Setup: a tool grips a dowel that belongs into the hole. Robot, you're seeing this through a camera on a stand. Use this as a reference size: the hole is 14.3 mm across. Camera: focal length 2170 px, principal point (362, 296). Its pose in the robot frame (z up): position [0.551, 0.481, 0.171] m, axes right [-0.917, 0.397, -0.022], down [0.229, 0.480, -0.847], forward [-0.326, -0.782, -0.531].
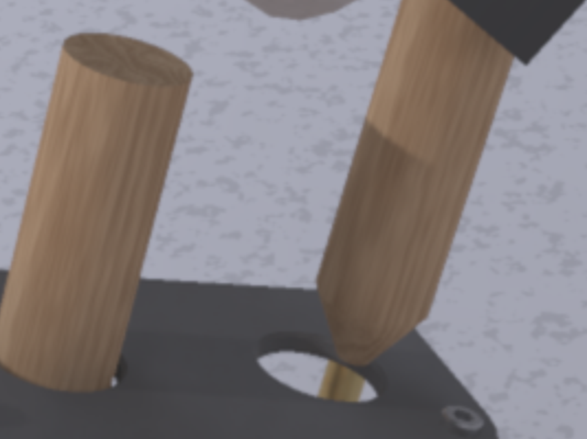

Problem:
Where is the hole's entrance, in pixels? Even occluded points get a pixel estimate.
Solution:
(321, 365)
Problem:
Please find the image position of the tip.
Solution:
(353, 357)
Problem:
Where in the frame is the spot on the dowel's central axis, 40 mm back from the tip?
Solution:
(459, 22)
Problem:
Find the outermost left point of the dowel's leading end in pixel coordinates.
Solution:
(337, 352)
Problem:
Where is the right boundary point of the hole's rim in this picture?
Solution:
(383, 384)
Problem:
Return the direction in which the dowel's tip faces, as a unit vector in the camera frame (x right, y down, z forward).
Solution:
[-0.28, 0.87, 0.40]
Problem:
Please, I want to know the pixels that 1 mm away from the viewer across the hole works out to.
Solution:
3.9
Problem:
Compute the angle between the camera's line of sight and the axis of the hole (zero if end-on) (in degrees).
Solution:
64°
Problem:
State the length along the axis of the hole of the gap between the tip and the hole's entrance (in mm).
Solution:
1.2 mm
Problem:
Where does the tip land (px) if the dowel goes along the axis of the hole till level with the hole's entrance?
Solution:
(350, 366)
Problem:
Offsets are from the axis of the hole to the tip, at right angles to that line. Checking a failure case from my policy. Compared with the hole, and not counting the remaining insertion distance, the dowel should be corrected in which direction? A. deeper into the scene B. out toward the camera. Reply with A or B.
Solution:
B
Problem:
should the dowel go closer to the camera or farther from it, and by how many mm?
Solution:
closer to the camera, 1.9 mm
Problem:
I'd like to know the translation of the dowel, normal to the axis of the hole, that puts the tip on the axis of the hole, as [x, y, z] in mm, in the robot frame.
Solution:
[3.4, 0.0, 1.2]
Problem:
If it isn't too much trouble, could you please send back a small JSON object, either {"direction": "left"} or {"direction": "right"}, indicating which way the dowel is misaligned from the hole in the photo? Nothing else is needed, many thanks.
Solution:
{"direction": "right"}
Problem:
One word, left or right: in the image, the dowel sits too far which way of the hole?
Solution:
right
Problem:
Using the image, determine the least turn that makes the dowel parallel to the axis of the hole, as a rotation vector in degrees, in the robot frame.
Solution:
[0, 0, 0]
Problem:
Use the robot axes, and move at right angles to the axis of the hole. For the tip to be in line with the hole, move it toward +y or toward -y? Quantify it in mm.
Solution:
0.0 mm
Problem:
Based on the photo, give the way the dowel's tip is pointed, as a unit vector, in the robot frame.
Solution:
[0.32, -0.01, -0.95]
